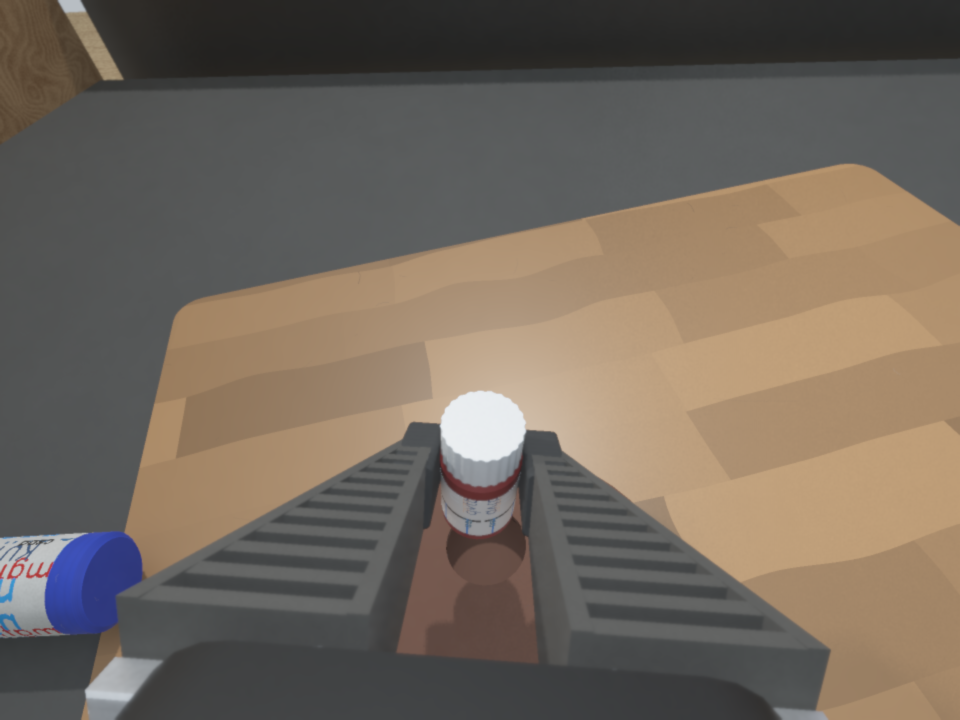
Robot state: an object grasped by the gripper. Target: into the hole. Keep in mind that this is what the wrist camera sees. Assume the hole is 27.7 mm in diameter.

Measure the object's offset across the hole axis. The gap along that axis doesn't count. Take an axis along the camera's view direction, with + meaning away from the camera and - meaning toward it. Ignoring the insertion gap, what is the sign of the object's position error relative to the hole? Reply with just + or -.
-
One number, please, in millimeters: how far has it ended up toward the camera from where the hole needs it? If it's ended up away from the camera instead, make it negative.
+1 mm
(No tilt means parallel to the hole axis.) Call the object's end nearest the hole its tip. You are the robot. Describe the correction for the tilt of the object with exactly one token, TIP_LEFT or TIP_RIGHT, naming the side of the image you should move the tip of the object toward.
TIP_RIGHT
